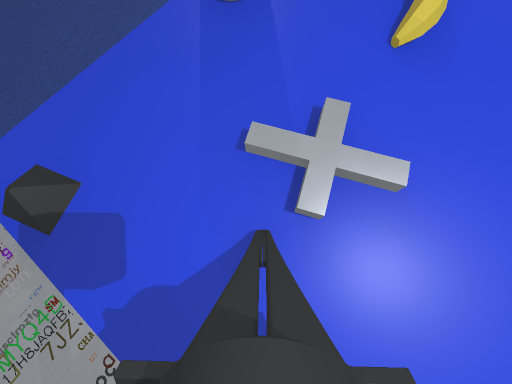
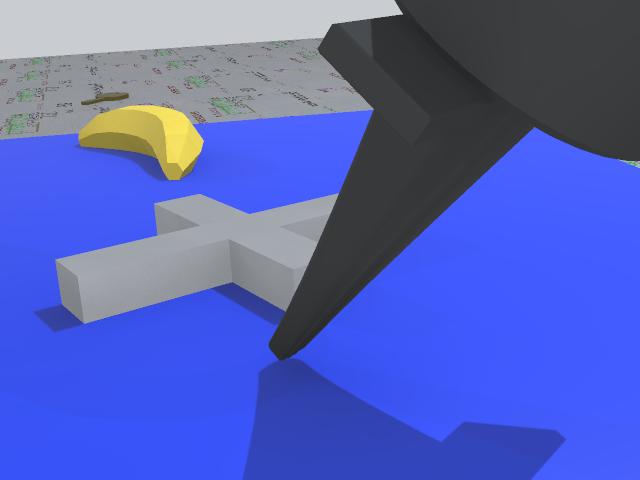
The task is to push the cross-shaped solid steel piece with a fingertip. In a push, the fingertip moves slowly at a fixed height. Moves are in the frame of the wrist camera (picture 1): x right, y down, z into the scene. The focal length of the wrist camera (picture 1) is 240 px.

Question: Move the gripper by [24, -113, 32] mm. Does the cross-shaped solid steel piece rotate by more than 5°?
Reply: Yes

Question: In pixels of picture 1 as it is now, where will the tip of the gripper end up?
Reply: [288, 101]
